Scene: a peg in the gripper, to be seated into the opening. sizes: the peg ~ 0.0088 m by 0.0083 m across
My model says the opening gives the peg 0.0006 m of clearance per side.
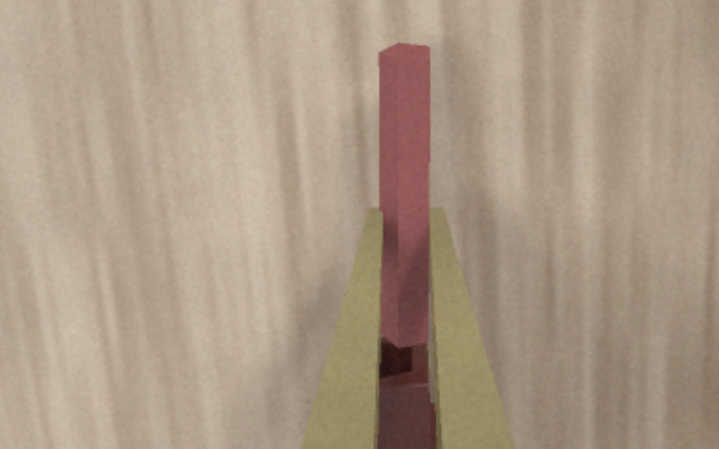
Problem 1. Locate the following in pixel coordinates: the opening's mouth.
(387, 359)

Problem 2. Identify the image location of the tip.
(406, 332)

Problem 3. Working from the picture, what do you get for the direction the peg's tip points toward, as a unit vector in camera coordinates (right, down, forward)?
[0.00, 0.96, 0.27]

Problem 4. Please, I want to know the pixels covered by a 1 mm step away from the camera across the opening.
3.7

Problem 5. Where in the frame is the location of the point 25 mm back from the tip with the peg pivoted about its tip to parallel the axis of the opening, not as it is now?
(403, 206)

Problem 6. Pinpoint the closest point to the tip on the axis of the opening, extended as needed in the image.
(386, 330)

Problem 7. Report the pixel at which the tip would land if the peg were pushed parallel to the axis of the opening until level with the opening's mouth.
(407, 362)

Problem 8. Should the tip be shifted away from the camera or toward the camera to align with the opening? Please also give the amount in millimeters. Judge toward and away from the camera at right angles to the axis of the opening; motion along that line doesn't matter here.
1 mm away

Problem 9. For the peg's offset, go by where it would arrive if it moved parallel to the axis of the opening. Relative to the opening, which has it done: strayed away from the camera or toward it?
toward

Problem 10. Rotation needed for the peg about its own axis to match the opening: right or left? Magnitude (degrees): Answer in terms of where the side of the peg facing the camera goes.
0°

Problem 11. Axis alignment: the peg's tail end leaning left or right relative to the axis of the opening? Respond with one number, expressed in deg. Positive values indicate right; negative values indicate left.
1

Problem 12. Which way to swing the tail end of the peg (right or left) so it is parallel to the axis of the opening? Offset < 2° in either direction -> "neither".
neither

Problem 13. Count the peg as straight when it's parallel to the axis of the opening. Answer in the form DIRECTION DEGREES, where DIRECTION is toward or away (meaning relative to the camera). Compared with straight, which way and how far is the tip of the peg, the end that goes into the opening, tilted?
toward 2

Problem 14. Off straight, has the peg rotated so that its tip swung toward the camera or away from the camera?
Toward the camera

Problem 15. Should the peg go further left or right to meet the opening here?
left

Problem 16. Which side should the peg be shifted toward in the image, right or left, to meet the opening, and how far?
Left, 3 mm
